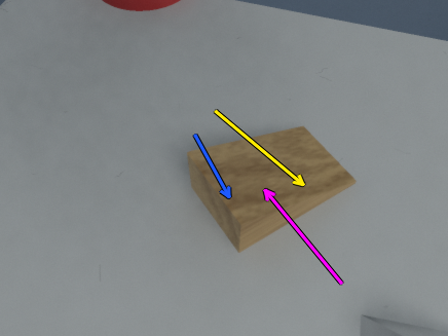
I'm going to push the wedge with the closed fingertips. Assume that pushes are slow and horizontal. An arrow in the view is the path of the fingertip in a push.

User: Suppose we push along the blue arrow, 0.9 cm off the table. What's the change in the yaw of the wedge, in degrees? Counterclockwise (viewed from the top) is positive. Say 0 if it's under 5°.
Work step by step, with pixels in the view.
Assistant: The push goes from (195, 135) to (229, 196).
In the view, it goes mostly down.
The center of mass is at (259, 183).
The push's line passes left of the center of mass.
Pushing down, left of the center of mass, turns it counterclockwise.
Answer: 31
